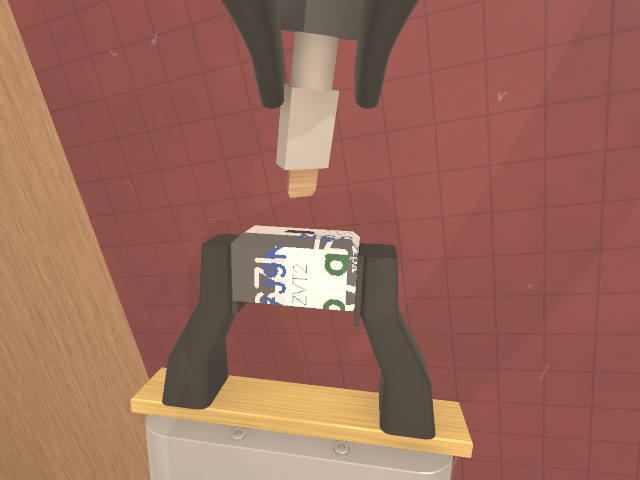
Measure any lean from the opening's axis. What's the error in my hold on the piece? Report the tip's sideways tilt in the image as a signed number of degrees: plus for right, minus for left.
-5°

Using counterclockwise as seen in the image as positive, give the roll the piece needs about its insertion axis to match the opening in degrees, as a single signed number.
-40

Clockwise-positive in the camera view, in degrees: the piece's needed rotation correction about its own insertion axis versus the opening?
40°

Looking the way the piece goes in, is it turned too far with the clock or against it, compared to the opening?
Against it

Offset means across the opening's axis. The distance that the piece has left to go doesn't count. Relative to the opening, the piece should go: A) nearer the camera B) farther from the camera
A

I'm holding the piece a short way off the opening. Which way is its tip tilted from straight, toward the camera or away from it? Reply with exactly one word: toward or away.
away

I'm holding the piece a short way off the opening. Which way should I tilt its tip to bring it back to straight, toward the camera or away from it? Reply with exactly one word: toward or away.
toward
